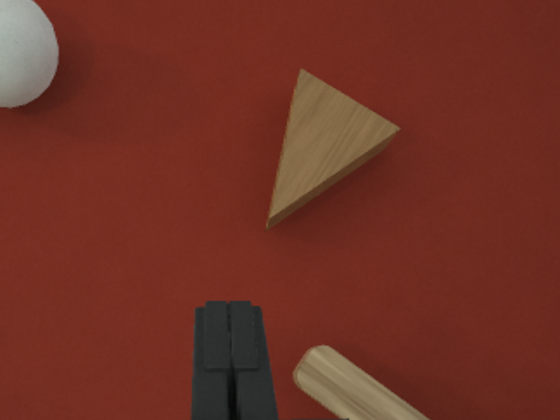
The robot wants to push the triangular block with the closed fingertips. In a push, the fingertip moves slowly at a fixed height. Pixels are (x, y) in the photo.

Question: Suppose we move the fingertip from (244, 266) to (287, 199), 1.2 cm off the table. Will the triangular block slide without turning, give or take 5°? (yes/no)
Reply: yes
